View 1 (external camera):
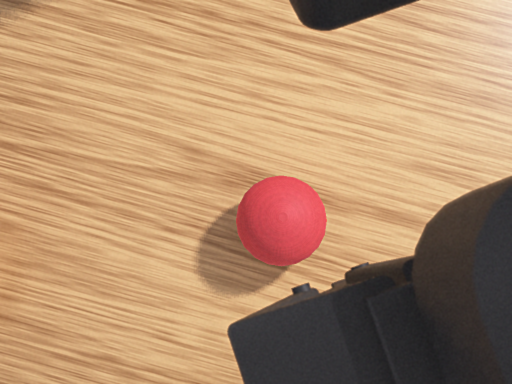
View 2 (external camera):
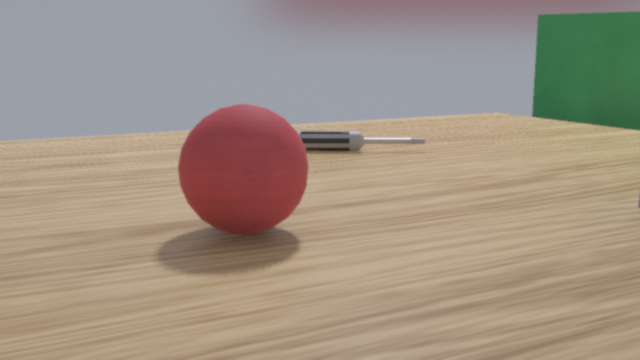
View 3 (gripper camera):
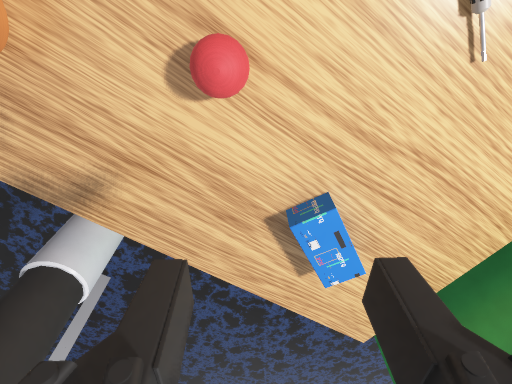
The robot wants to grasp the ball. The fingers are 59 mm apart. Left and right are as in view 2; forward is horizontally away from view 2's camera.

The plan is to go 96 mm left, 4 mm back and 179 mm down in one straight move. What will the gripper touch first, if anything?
Nothing
